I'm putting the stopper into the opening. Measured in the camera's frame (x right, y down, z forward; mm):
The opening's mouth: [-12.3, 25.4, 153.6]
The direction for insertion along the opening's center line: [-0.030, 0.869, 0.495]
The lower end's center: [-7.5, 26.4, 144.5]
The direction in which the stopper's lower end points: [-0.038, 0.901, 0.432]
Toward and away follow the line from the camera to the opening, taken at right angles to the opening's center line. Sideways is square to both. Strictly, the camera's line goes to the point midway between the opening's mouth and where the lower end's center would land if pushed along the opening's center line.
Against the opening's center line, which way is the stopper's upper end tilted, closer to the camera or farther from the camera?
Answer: farther
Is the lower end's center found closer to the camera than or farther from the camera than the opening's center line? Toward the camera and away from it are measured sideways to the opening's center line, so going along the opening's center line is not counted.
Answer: closer
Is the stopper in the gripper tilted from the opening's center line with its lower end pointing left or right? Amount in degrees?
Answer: 1 deg left
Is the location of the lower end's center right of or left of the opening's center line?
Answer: right
